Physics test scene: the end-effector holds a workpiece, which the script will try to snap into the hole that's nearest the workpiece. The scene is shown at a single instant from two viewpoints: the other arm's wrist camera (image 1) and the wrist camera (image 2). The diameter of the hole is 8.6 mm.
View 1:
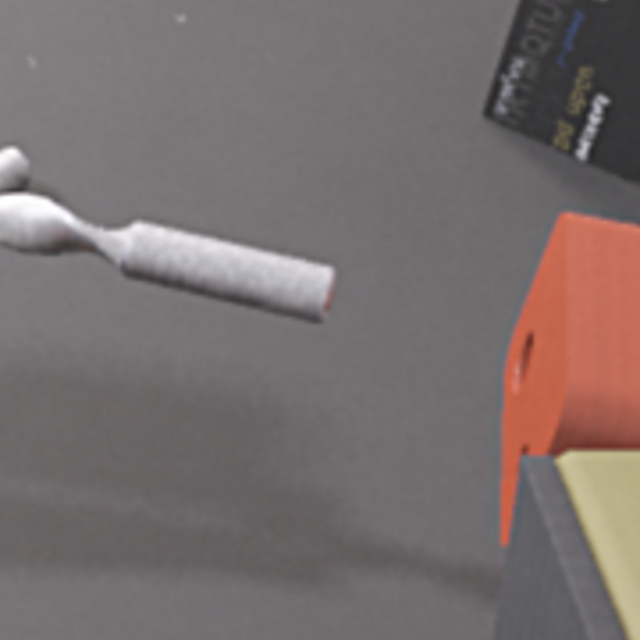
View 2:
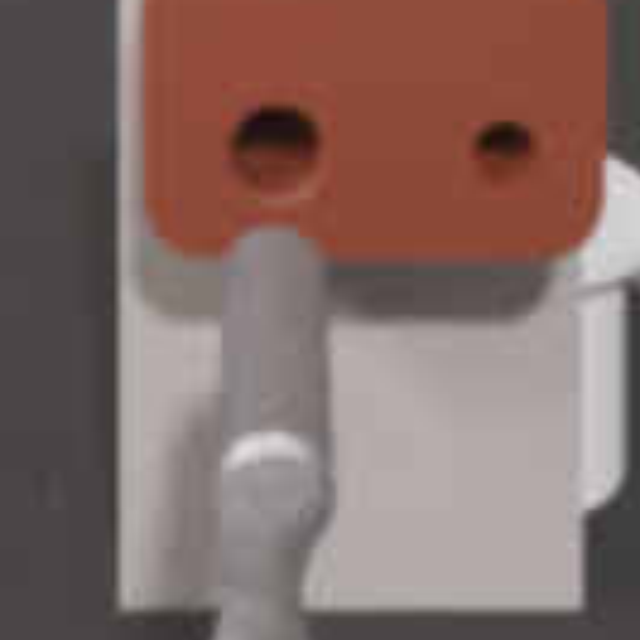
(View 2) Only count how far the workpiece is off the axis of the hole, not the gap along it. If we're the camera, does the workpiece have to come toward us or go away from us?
away from us
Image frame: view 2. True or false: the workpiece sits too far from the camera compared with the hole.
False
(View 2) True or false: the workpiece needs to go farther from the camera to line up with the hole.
True
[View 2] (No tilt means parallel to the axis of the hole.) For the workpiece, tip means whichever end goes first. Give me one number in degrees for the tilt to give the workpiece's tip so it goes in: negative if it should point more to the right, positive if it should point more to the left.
+4°
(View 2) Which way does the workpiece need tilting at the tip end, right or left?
Left
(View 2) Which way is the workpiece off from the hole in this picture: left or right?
left
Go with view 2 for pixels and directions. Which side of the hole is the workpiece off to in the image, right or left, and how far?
Left, 2 mm
